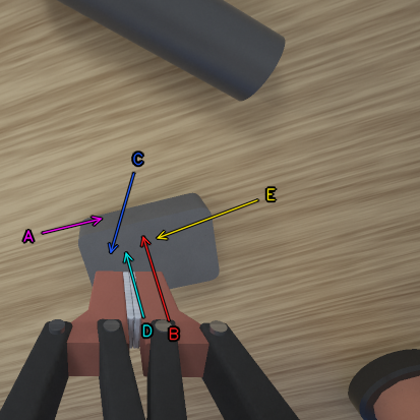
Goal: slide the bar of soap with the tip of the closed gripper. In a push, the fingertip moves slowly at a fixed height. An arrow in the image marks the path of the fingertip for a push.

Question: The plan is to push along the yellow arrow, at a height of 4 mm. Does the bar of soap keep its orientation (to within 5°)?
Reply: Yes.
